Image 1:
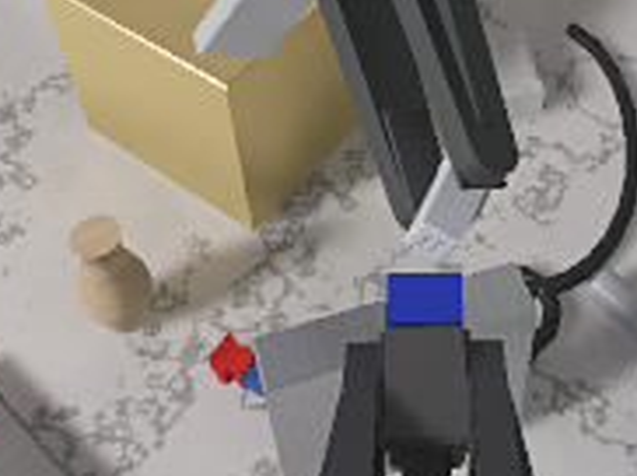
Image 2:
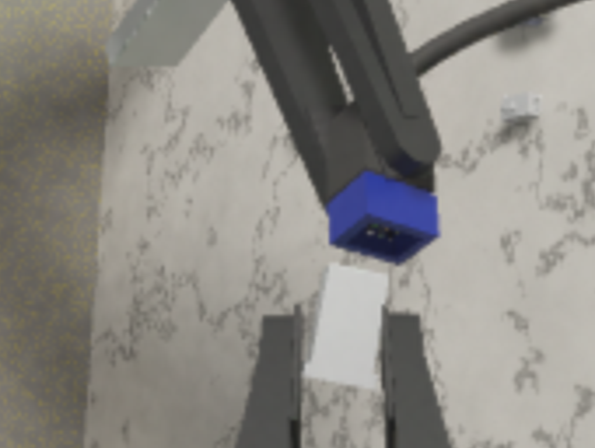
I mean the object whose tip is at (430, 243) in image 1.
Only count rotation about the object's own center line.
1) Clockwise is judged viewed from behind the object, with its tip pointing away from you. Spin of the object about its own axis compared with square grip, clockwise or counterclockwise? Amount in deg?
9 degrees clockwise
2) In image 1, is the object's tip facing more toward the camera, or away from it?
Toward
